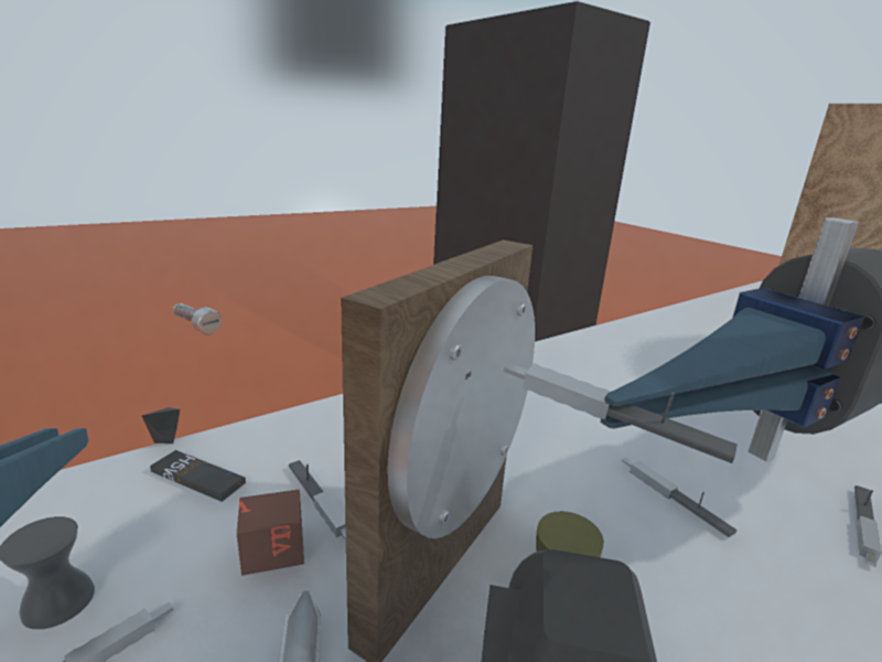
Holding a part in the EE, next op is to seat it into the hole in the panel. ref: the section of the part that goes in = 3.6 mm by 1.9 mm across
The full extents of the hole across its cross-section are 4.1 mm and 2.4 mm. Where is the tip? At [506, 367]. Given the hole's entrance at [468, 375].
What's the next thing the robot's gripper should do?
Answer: Swing the part's tail end 4° toward the top of the picture and 2° to the near side, pivoting on its tip. Turn it 6° clockwise, as seen from its tail end. Shift the part 6.4 mm toward the bottom of the picture. Then guide it straight in.
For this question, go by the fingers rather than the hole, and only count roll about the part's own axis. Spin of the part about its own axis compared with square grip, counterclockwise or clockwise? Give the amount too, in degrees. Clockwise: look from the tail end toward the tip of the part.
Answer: Unclear from this view: somewhere between 9° clockwise and 37° counterclockwise. A closer look or another angle would help.
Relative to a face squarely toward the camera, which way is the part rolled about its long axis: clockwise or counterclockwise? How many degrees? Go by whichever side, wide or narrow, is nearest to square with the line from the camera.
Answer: Hard to tell from this view: probably between 12° counterclockwise and 58° counterclockwise. A closer look or another angle would help.
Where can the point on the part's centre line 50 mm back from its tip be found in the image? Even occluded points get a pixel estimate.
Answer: [666, 428]
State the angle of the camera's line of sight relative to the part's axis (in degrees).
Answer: 72°
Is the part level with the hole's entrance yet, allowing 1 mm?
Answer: no
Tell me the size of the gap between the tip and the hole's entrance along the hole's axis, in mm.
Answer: 11.6 mm
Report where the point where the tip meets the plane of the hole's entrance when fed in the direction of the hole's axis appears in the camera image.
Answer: [474, 357]
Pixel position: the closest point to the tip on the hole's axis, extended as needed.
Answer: [500, 386]
